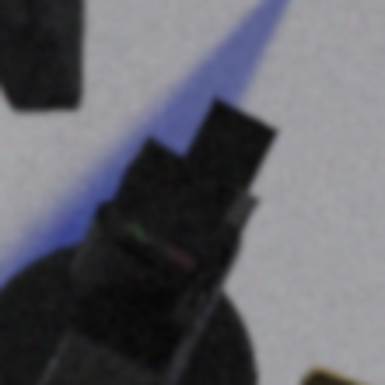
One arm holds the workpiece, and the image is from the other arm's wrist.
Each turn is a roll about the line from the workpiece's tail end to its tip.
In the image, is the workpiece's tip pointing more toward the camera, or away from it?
toward

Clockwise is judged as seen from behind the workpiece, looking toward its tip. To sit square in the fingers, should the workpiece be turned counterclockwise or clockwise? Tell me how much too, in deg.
clockwise, 5°

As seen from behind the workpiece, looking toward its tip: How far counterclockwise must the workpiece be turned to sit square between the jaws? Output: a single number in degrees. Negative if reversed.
-5
